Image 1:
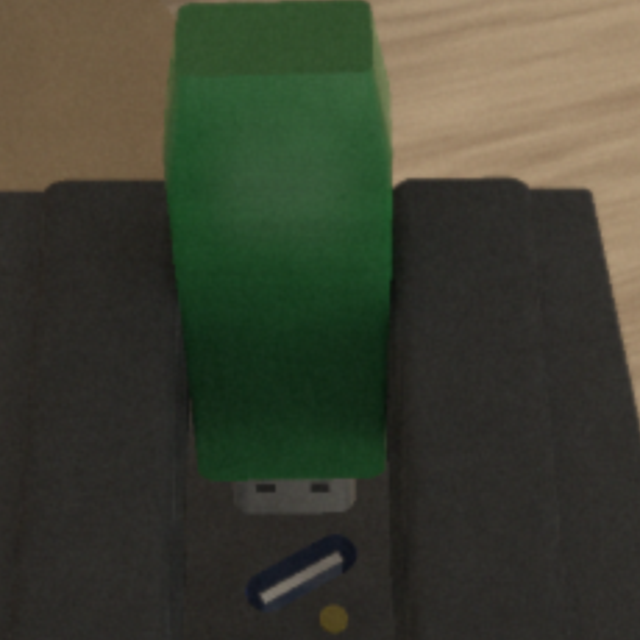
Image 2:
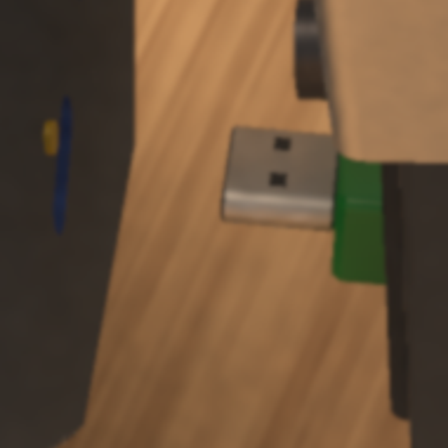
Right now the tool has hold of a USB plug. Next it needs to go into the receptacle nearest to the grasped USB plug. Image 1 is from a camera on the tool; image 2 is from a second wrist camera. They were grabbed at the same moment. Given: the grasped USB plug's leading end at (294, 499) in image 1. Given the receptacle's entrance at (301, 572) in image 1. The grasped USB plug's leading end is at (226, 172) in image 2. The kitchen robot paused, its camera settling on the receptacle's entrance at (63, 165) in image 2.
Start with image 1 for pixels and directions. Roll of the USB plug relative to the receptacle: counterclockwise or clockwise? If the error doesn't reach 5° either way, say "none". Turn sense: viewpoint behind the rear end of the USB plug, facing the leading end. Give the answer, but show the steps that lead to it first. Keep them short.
Across its leading end, its midline runs from (234, 500) to (353, 498)
Matched to the receptacle, that would run from (243, 526) to (344, 473)
So it's rolled about 31° clockwise
=> clockwise
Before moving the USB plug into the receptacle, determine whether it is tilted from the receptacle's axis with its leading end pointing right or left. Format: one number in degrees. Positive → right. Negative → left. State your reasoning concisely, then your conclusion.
Leading end at (294, 499)
30 mm back along its center line: (281, 204)
If it were straight, that would be at (294, 248)
The difference has a component of 13.9 px left
At about 17.85 px/mm, that's 13.9 / 17.85 = 0.8 mm
Its rear end leans asin(0.8 / 30) = 2° that way, so its leading end points right
=> 2
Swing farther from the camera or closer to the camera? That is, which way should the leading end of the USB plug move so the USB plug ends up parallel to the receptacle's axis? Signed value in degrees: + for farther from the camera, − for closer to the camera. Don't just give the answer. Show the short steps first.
If it were straight, the USB plug would be seen about 28° from end-on
It's seen about 34° from end-on
Its rear end leans 34 - 28 = 6° farther from the camera, so its leading end points closer to the camera
=> 6
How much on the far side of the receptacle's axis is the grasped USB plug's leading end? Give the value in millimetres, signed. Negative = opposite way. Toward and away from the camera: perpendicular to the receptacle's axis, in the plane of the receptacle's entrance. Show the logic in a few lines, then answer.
Image 1: leading end at (294, 499), receptacle at (301, 572)
Image 2: leading end at (226, 172), receptacle at (63, 165)
Let g be the gap along the axis, d the offset away from image 1's camera, and s the offset to the right in image 1
s ≈ -0.5 mm
In image 1 it looks 5.0 mm out along the axis: 0.43 g + 0.9 d = 5.0
In image 2 it looks 10.0 mm out along the axis: 0.98 g + 0.13 d - 0.17 s = 10.0
Solving: g = 10.0 mm, d = 0.8 mm
=> 0.8
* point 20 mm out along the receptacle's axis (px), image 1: (302, 437)
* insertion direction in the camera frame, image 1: [0.02, 0.53, 0.85]
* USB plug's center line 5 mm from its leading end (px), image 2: (306, 180)
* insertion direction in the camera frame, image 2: [-1.00, -0.02, 0.01]
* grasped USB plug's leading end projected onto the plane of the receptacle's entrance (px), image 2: (66, 169)
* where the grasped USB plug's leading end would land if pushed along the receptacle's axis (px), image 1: (294, 563)
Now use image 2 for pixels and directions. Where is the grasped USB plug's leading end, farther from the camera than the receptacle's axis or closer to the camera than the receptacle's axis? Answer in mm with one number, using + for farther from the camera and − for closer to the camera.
0.9
